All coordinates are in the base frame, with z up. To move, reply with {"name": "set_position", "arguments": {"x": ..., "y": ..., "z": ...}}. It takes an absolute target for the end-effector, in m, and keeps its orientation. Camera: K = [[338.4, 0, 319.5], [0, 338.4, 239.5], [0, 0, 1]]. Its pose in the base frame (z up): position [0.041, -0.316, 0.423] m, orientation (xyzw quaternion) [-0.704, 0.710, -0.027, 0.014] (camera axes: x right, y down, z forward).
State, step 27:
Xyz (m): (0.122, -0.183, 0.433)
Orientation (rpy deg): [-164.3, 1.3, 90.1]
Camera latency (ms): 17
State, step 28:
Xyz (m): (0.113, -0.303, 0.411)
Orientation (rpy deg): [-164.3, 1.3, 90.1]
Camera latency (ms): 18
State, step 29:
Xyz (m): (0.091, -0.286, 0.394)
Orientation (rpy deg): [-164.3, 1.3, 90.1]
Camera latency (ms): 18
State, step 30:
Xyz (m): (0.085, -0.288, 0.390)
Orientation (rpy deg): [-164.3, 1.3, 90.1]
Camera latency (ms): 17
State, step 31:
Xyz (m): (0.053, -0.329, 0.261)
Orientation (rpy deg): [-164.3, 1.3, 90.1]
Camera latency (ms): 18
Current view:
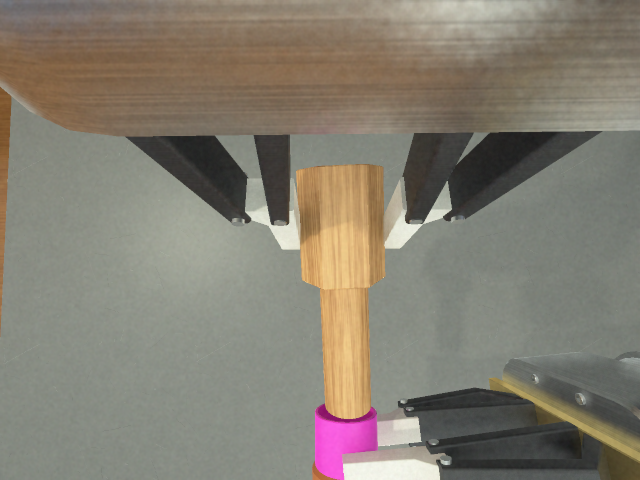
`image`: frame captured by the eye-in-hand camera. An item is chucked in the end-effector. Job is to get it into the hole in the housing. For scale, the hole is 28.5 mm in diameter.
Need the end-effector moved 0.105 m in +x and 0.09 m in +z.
{"name": "set_position", "arguments": {"x": 0.158, "y": -0.329, "z": 0.351}}

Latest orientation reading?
[-164.3, 1.3, 90.1]

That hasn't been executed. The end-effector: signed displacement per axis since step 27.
(-0.069, -0.146, -0.172)
